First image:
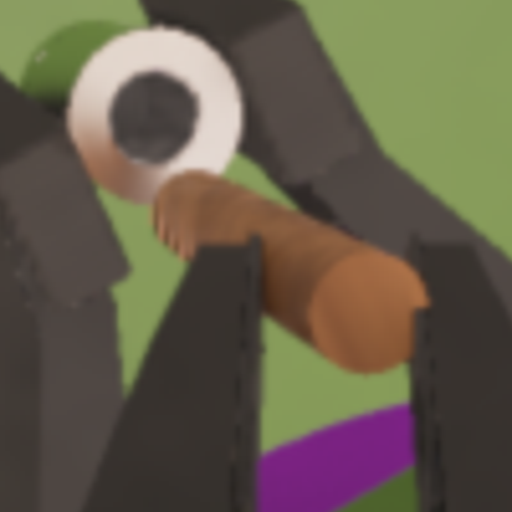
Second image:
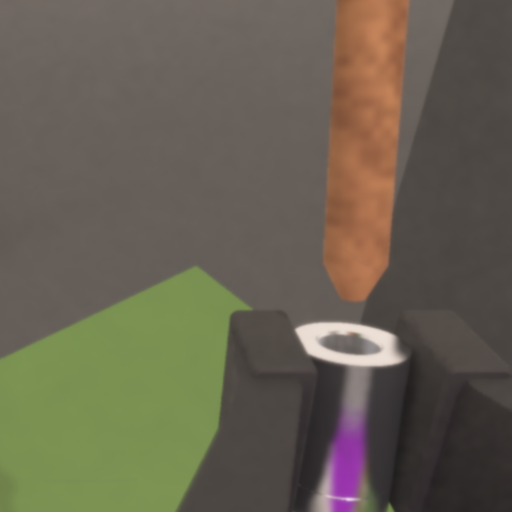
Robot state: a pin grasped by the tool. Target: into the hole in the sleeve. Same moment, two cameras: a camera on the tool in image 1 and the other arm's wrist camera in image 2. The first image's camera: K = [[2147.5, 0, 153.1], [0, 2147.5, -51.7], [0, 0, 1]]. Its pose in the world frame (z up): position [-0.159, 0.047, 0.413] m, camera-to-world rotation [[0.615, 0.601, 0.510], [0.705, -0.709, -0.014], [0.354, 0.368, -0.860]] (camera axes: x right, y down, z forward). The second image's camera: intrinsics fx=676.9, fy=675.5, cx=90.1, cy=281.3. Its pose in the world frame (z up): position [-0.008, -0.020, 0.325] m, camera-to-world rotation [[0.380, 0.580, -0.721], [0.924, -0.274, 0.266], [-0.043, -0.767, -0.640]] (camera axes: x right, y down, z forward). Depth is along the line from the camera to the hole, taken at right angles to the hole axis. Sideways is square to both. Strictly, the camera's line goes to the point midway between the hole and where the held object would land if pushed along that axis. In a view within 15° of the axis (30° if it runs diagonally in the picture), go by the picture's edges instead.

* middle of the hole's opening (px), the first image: (155, 117)
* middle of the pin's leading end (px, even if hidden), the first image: (183, 206)
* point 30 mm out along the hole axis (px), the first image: (256, 149)
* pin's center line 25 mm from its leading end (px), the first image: (257, 249)
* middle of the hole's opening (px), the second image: (349, 342)
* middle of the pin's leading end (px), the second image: (352, 297)
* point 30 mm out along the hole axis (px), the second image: (376, 113)
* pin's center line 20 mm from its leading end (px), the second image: (363, 130)
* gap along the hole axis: 0.0084 m
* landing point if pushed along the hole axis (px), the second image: (345, 361)
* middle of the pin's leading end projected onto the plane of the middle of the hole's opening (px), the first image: (158, 195)
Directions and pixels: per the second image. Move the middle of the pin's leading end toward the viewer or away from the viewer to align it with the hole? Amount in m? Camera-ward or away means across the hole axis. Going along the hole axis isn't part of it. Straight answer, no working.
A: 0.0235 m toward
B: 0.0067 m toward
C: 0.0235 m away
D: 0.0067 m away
D
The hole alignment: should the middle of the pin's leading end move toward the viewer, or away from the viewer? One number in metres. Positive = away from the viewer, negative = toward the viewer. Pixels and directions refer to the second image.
0.0067
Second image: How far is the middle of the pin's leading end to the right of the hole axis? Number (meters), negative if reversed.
-0.0002
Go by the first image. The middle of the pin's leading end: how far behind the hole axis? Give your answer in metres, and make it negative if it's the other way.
0.0028
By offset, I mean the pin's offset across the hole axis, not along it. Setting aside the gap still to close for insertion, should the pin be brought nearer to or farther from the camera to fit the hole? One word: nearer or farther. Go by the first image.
nearer
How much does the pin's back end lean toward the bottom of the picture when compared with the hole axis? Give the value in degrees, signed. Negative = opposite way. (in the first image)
1
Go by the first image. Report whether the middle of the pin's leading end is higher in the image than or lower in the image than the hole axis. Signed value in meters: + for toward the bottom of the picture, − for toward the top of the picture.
0.0062
